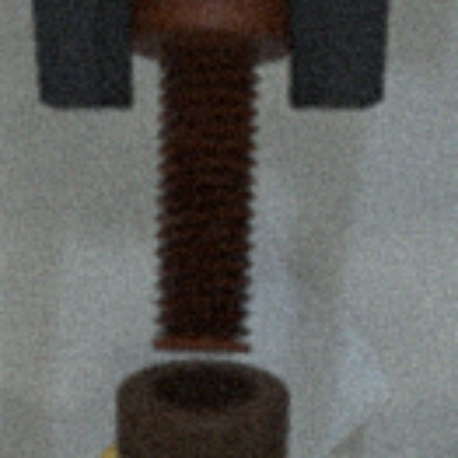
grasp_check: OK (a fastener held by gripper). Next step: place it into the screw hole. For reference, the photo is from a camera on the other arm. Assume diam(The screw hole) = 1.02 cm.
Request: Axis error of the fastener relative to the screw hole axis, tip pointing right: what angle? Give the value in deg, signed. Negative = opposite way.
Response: -1
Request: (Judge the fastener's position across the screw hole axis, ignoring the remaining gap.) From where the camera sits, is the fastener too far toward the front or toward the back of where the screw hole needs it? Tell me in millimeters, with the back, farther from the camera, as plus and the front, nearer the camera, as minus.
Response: +1.7 mm
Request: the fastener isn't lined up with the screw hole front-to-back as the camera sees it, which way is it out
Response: back, away from the camera
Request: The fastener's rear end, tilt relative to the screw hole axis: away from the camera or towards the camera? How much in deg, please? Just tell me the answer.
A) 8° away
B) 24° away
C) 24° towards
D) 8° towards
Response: B
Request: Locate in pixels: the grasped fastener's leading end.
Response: x=202, y=351
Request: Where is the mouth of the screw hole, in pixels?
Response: x=203, y=389
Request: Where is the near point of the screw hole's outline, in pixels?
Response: x=202, y=410
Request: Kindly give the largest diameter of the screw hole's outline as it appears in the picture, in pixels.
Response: 107
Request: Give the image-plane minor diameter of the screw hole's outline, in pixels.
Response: 41
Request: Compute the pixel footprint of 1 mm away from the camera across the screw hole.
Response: 4.0
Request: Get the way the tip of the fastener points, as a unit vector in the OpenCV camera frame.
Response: [-0.03, 1.00, 0.01]
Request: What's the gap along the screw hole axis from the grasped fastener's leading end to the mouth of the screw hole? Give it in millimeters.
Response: 3.2 mm
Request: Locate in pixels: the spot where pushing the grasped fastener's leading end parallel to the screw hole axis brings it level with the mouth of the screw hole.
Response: x=201, y=382
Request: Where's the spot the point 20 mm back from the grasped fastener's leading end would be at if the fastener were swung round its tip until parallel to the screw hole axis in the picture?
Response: x=203, y=143
